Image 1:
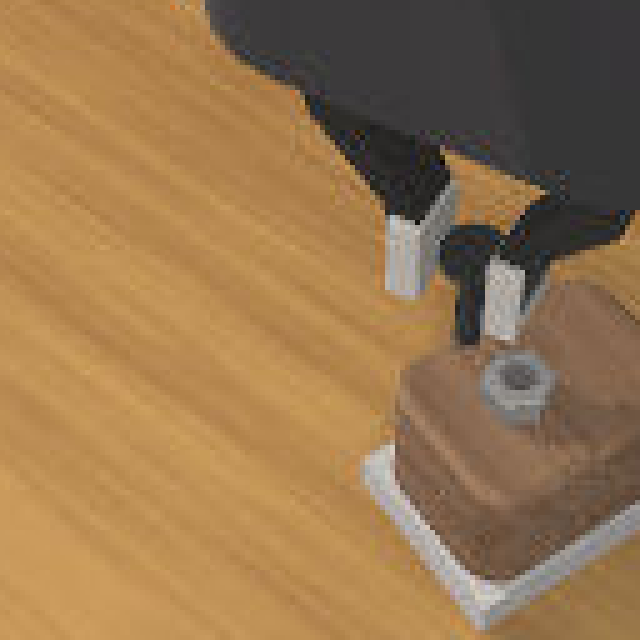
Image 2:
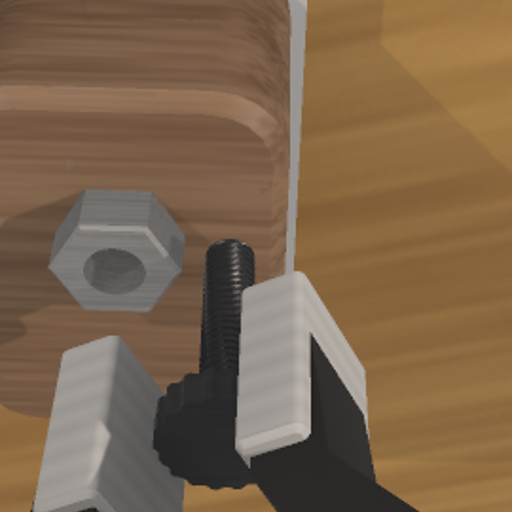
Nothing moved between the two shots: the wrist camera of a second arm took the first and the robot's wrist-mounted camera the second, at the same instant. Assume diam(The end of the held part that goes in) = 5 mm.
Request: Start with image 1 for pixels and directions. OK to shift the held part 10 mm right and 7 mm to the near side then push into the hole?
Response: Yes. It's already straight, so go ahead.
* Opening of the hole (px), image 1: [518, 376]
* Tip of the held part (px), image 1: [466, 338]
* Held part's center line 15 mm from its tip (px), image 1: [472, 281]
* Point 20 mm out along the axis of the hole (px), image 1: [530, 303]
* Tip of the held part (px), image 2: [230, 256]
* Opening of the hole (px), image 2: [114, 272]
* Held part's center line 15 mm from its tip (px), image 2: [226, 372]
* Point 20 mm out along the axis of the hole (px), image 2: [89, 430]
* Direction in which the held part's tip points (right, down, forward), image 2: [-0.02, -0.58, 0.81]
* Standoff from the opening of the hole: 0 mm
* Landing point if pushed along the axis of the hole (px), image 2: [230, 254]
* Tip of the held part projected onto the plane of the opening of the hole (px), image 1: [466, 339]
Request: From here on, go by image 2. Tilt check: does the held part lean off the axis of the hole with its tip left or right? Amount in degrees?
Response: 1° left
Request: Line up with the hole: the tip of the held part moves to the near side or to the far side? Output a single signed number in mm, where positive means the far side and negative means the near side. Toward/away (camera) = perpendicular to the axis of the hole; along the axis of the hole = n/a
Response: 4
